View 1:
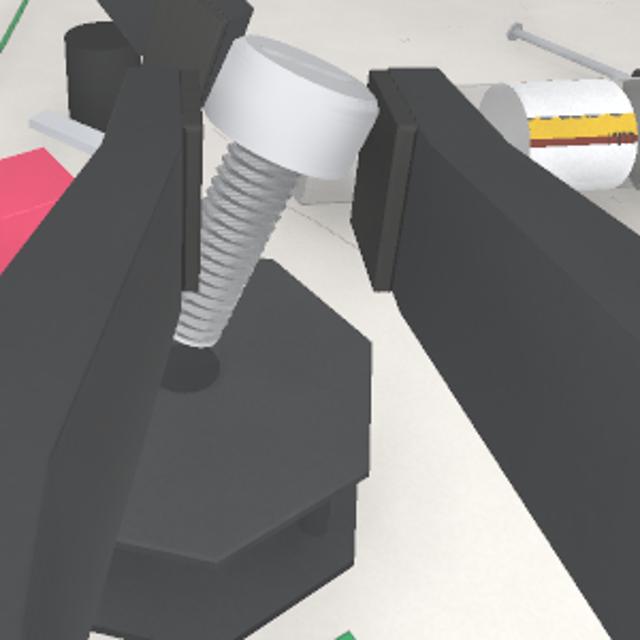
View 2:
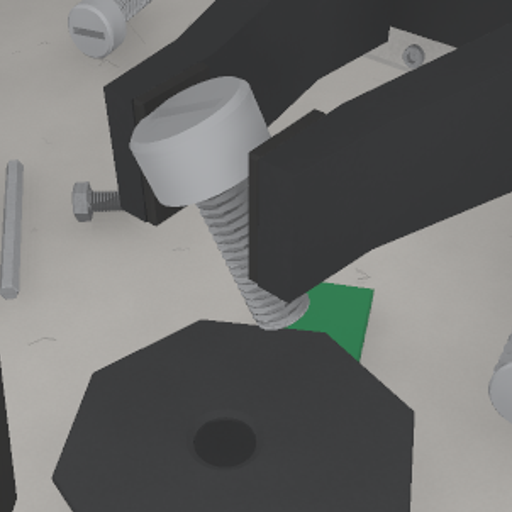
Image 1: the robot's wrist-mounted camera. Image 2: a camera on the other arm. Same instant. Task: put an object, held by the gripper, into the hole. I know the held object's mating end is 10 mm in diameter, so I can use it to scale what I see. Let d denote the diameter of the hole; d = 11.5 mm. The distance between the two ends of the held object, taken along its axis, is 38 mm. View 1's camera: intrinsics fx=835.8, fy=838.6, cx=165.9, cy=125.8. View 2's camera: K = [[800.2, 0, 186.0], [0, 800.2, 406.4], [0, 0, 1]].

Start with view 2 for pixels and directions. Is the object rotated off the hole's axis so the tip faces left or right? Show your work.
Tip at (283, 312)
30 mm back along its center line: (208, 157)
If it were straight, that would be at (289, 155)
The difference has a component of 81.5 px left
At about 6.96 px/mm, that's 81.5 / 6.96 = 11.7 mm
Its top leans asin(11.7 / 30) = 23° that way, so its tip points right
So: right
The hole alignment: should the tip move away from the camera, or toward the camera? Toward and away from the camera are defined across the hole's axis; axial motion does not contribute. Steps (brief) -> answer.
View 2: tip at (283, 312), hole at (224, 438)
View 1: tip at (184, 324), hole at (184, 362)
Let g be the gap along the axis, d the offset away from view 2's camera, and s the offset to the right in view 2
s ≈ 10.1 mm
In view 2 it looks 21.0 mm out along the axis: 0.62 g + 0.79 d - 0.04 s = 21.0
In view 1 it looks 4.7 mm out along the axis: 0.72 g - 0.51 d - 0.47 s = 4.7
Solving: g = 20.8 mm, d = 10.8 mm
So: toward
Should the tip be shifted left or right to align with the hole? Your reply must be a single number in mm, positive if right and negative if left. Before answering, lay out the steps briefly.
Tip at (283, 312), hole at (224, 438)
Gap along the axis ≈ 21.0 mm
Pushed straight in, it lands at (279, 393)
Its miss has a component of 54.6 px right
Scale that way ≈ 5.42 px/mm
Offset = 54.6 / 5.42 = 10.1 mm
So: -10.1
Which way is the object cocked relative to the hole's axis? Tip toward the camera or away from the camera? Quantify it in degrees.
9° toward
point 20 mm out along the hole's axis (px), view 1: (185, 260)
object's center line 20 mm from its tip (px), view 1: (247, 195)
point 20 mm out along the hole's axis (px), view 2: (221, 363)
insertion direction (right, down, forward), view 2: [0.06, 0.65, 0.76]
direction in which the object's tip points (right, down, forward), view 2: [0.44, 0.70, 0.57]
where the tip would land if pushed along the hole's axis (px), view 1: (182, 437)
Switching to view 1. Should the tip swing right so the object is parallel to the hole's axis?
yes
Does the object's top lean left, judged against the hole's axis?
no
